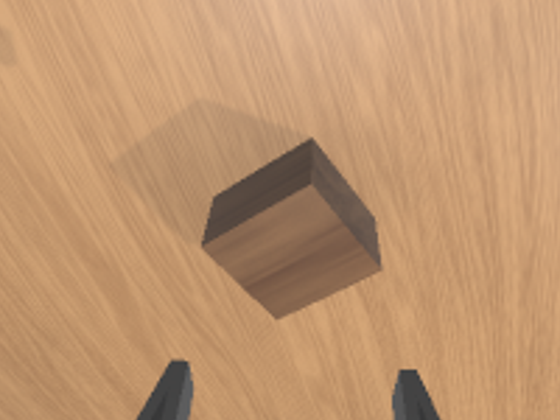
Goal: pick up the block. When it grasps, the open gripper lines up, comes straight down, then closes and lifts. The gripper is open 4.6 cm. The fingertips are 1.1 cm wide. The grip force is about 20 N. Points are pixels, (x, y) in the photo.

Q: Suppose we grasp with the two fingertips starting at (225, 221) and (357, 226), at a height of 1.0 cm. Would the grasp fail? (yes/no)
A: yes
